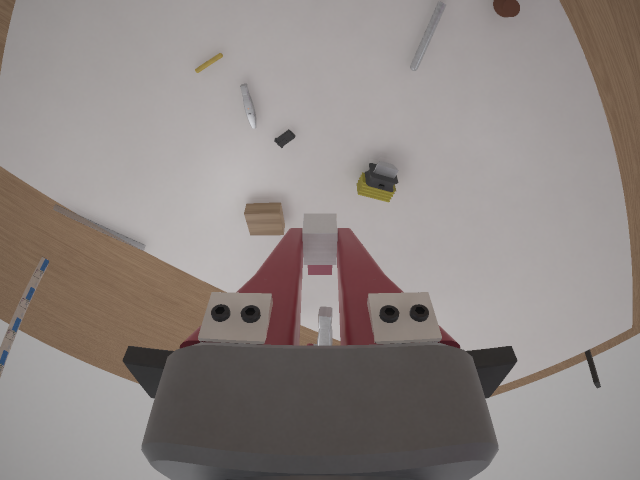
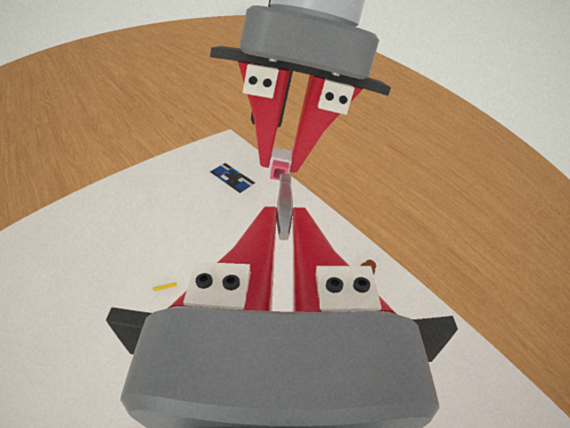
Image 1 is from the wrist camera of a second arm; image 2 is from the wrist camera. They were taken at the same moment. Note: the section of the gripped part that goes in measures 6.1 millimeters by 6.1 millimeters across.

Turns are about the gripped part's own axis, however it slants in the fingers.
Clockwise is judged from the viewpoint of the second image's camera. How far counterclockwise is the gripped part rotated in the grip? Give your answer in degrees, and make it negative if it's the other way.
-2.5
